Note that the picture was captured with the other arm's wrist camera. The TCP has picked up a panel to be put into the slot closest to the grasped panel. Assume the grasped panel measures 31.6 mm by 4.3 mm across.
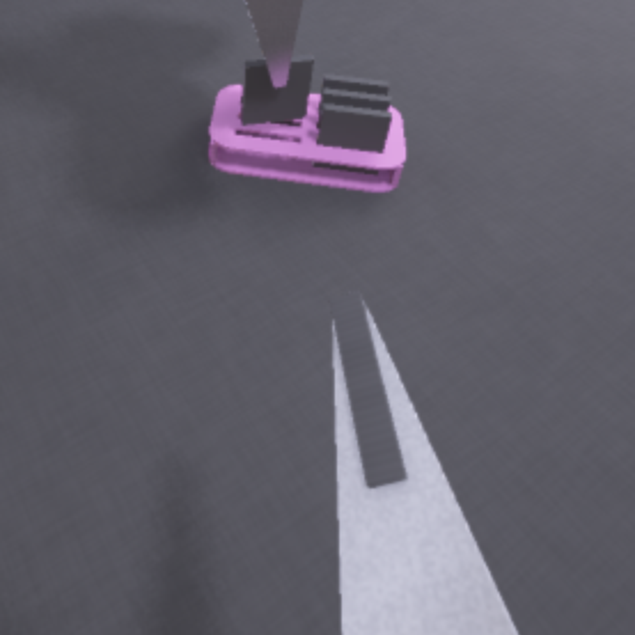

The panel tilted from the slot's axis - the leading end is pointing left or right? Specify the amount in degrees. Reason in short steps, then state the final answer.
Leading end at (273, 119)
10 mm back along its center line: (274, 104)
If it were straight, that would be at (275, 102)
The difference has a component of 0.6 px left
At about 2.11 px/mm, that's 0.6 / 2.11 = 0.3 mm
Its tail end leans asin(0.3 / 10) = 2° that way, so its leading end points right
Final answer: right, 2 deg

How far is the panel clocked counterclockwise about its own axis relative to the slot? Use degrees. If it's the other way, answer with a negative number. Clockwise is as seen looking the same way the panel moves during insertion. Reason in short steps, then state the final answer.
Across its leading end, its midline runs from (241, 123) to (304, 115)
Matched to the slot, that would run from (240, 115) to (306, 122)
So it's rolled about 19° counterclockwise
Final answer: 19

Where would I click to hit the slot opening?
(268, 135)

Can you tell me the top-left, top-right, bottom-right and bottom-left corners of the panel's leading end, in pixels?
(240, 120), (303, 112), (306, 118), (242, 126)

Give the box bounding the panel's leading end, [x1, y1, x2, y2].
[240, 112, 306, 126]

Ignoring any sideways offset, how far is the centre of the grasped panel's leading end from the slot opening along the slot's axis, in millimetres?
7.3 mm

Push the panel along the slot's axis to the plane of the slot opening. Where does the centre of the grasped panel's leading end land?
(271, 131)
